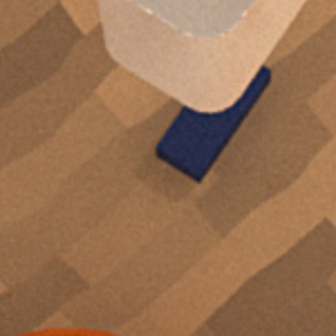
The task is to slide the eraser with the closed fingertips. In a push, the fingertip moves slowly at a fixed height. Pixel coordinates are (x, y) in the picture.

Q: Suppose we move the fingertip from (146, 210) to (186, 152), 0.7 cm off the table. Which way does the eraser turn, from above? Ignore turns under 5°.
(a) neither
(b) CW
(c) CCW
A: a
